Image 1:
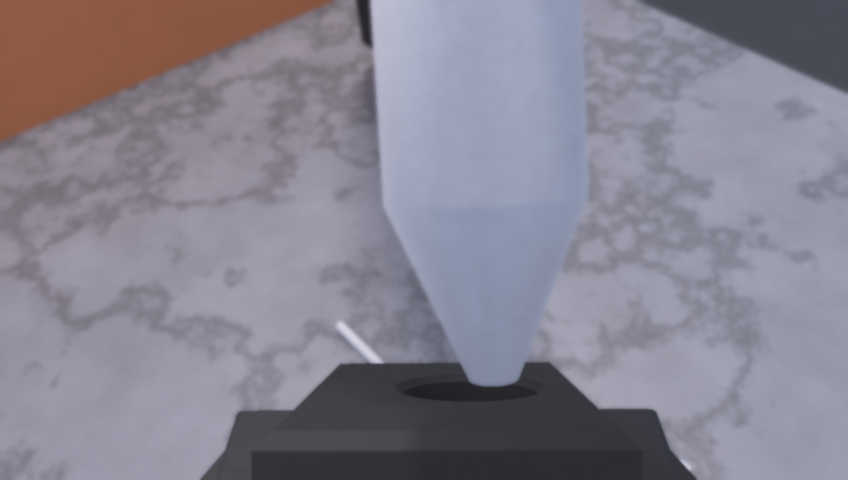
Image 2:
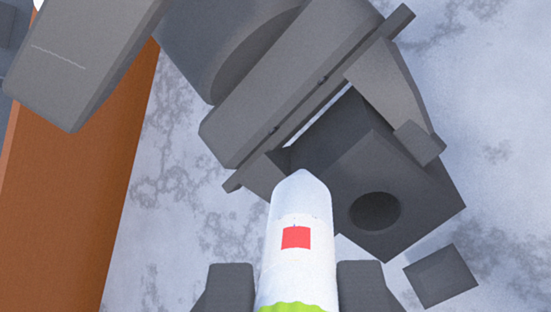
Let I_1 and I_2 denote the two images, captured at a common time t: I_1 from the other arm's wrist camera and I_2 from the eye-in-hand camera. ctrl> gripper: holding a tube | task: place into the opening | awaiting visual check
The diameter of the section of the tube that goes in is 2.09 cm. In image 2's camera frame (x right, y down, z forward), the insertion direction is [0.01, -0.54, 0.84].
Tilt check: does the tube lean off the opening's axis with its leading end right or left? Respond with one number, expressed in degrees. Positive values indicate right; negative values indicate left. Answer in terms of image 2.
2
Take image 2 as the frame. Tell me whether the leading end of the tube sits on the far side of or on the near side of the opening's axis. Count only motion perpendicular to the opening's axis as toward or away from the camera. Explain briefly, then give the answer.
Image 2: leading end at (302, 174), opening at (375, 213)
Image 1: leading end at (493, 378), opening at (469, 386)
Let g be the gap along the axis, d the offset away from image 2's camera, and s the offset to the right in image 2
s ≈ -26.5 mm
In image 2 it looks -20.8 mm out along the axis: 0.67 g + 0.74 d + 0.07 s = -20.8
In image 1 it looks 0.8 mm out along the axis: 0.98 g + 0.15 d + 0.1 s = 0.8
Solving: g = 8.6 mm, d = -33.4 mm
Answer: near side
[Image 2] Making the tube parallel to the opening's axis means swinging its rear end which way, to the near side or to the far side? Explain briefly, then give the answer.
Leading end at (302, 174)
50 mm back along its center line: (298, 260)
If it were straight, that would be at (309, 275)
The difference has a component of 15.4 px to the near side
At about 2.45 px/mm, that's 15.4 / 2.45 = 6.3 mm
Its rear end leans asin(6.3 / 50) = 7° that way, so its leading end points to the far side
Answer: far side
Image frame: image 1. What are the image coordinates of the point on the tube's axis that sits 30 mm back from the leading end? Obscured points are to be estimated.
(479, 89)
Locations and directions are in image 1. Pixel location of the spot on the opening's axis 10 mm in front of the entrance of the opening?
(468, 326)
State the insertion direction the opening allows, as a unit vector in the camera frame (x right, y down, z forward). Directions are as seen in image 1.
[0.01, 1.00, -0.04]
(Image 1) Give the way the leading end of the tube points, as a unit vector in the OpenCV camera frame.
[0.06, 1.00, 0.08]
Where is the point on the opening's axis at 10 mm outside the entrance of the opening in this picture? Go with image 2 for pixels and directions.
(379, 229)
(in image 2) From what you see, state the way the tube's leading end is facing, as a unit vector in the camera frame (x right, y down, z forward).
[0.07, -0.44, 0.89]
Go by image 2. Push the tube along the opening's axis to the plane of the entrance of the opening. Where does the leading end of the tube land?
(301, 162)
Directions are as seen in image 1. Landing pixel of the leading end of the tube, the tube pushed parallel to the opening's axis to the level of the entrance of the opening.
(494, 461)
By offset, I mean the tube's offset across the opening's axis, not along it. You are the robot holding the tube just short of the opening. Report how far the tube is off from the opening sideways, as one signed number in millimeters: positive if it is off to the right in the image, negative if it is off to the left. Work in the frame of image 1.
+3.2 mm
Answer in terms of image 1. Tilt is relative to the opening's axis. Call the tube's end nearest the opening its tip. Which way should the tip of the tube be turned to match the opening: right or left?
Left
